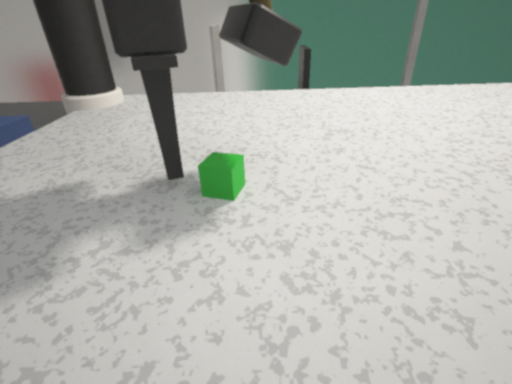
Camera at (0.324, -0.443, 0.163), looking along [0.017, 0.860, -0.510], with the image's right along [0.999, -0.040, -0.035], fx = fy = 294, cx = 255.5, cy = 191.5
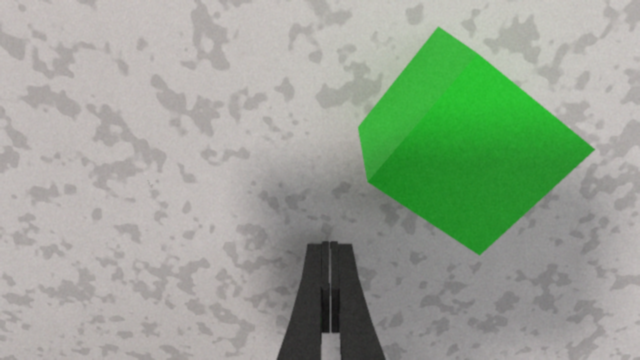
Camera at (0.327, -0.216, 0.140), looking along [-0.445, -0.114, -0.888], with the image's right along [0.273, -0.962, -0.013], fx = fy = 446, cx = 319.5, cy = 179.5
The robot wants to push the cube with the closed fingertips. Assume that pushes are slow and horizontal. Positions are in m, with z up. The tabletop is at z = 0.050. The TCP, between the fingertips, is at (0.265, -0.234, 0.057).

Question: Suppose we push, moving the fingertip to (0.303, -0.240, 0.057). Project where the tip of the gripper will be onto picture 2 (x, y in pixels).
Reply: (414, 120)

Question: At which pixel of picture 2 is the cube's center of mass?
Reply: (458, 136)

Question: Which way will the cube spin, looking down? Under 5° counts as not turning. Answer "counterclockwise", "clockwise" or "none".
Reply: clockwise
